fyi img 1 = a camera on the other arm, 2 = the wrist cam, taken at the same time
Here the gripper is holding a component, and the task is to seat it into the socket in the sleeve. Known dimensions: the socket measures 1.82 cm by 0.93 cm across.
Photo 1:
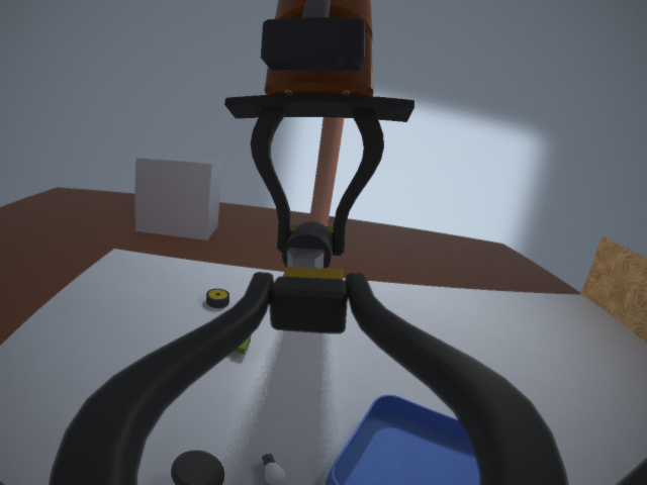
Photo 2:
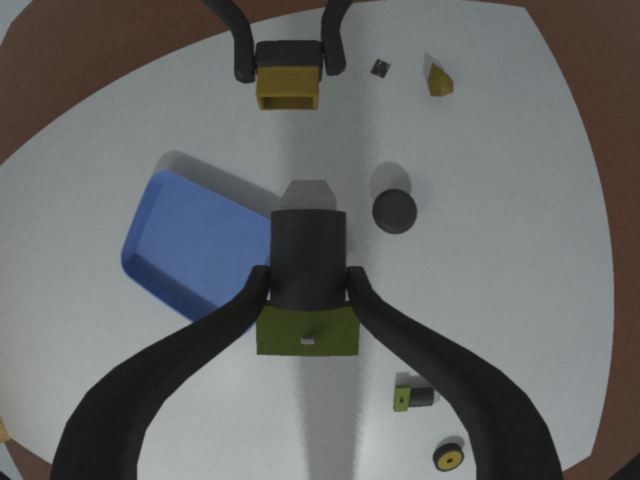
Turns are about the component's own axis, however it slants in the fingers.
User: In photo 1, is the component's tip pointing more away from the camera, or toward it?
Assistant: Toward

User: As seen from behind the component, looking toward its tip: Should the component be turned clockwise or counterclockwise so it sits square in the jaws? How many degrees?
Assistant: 0°
